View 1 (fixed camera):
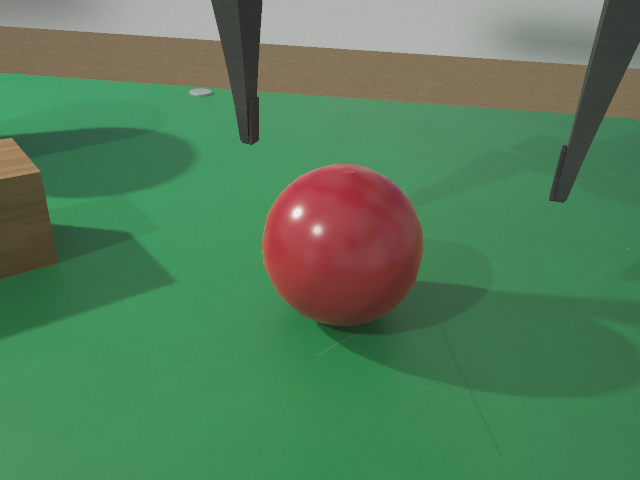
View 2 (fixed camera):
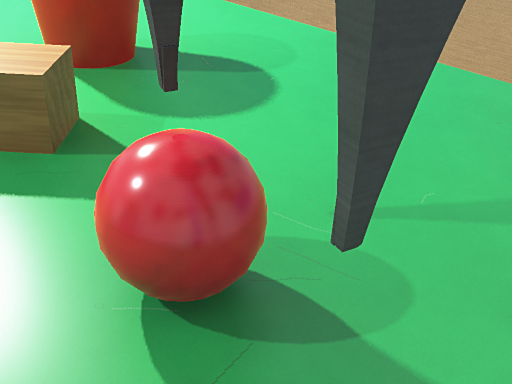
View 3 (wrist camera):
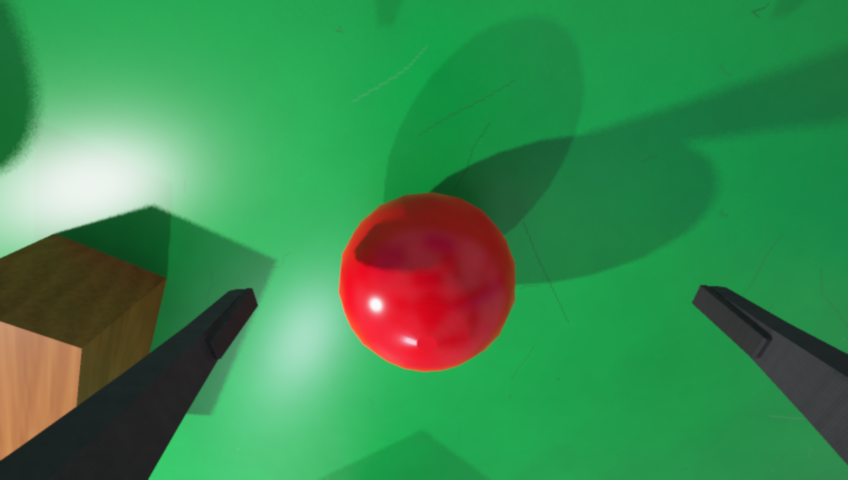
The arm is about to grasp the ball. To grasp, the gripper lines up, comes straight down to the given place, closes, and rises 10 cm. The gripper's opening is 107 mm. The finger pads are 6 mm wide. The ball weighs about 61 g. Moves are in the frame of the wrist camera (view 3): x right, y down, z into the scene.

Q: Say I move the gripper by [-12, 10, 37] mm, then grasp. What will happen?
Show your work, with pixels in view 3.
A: Open fingertips: [275, 306] and [575, 304]
Their height above the table: 28 mm
Way in: clear.
The fingers overlap it by 28 mm from their tips.
Width at the pads: 54 mm
Once gripped, the pads press on it about 20° from head-on.
Weight: about 61 g
Center of mass: [427, 278], 12 mm horizontally from the middle of where it's gripped
The pads can hold that.
Answer: It's held firmly, and lifts cleanly.

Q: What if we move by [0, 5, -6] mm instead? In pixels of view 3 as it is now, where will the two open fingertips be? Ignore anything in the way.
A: [242, 323] and [717, 321]

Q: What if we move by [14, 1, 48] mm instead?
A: [353, 278] and [627, 276]

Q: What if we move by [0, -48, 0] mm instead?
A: [256, 101] and [694, 92]

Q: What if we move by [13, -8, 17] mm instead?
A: [329, 258] and [693, 255]

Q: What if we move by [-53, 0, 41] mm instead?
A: [170, 277] and [457, 275]

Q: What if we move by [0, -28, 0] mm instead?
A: [256, 182] and [694, 176]

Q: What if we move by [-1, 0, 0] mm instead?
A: [252, 296] and [690, 293]
